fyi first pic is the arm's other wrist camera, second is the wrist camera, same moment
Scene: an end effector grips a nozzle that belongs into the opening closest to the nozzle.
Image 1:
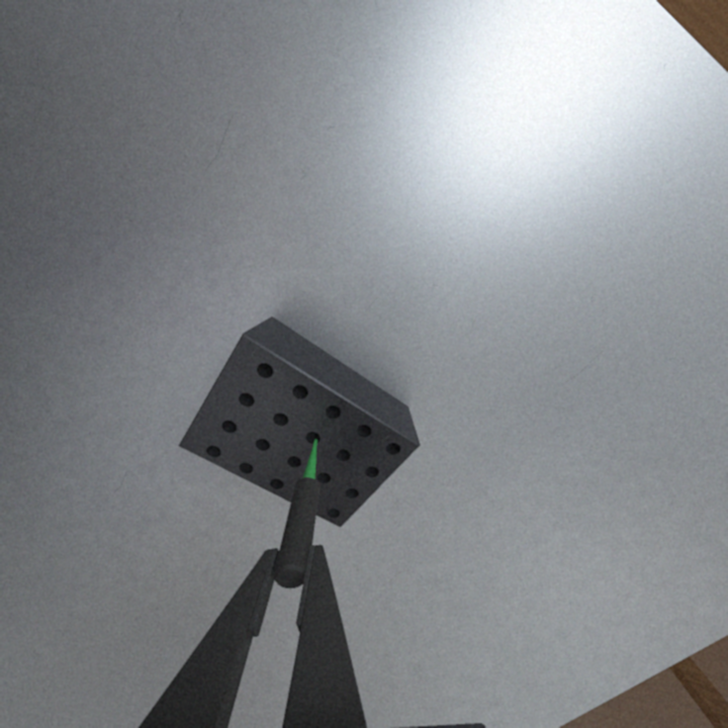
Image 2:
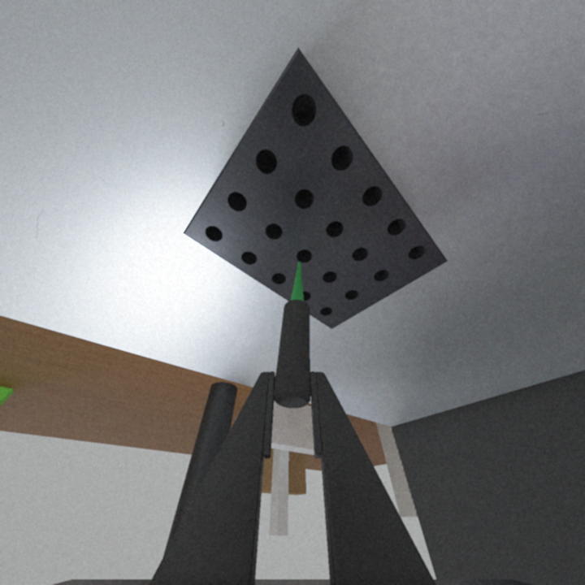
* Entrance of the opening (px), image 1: (312, 438)
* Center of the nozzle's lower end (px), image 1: (315, 440)
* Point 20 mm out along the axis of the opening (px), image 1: (306, 460)
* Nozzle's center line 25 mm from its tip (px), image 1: (310, 469)
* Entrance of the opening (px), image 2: (304, 256)
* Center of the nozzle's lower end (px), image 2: (299, 262)
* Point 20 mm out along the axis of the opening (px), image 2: (305, 277)
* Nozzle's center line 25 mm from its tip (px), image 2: (297, 291)
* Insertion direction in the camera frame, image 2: [0.00, -0.68, 0.73]
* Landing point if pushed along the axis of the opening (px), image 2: (299, 258)
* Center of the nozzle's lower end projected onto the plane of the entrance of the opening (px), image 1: (317, 435)

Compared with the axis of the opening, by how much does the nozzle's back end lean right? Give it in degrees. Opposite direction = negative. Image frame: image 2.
-3.3

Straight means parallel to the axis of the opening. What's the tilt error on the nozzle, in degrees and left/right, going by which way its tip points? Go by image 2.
3.3° right
